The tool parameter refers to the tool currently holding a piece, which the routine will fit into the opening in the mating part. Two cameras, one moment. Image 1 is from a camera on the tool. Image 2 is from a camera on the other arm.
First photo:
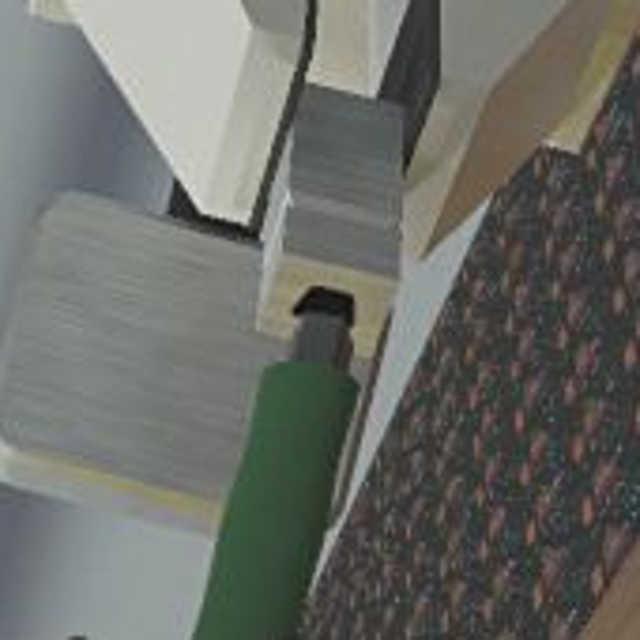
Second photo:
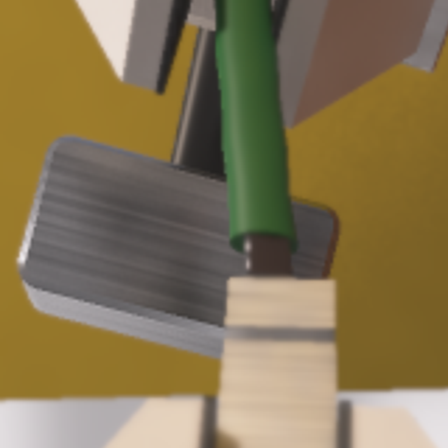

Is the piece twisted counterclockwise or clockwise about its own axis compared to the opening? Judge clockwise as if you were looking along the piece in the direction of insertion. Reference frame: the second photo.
Counterclockwise

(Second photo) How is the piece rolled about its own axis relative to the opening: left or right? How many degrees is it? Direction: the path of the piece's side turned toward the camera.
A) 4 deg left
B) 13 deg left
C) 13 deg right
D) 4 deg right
C

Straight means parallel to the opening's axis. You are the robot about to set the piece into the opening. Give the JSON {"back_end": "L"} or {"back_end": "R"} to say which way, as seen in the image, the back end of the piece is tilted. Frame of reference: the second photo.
{"back_end": "L"}

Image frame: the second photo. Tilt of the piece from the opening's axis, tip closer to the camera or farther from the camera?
Farther

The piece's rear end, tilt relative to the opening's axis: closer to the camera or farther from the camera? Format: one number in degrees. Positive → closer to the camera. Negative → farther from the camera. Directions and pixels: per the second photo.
10

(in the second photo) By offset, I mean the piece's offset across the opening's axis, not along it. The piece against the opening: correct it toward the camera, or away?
toward the camera

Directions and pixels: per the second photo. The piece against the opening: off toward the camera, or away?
away

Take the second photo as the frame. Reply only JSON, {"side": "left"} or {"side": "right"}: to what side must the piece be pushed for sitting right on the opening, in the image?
{"side": "right"}

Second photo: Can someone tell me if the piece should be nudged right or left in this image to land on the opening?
It should be nudged right.
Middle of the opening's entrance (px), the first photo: (327, 306)
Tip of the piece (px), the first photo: (324, 328)
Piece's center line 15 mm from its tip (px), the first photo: (278, 505)
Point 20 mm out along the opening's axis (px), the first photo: (315, 499)
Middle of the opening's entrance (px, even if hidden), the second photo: (280, 311)
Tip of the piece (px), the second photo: (267, 284)
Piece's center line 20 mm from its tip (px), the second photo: (253, 126)
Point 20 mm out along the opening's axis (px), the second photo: (286, 168)
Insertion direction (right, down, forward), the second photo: [-0.04, 0.78, -0.62]
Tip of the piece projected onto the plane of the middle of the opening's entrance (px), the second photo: (264, 351)
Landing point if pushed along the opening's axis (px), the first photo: (329, 248)

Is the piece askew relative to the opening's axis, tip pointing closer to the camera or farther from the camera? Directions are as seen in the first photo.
Closer
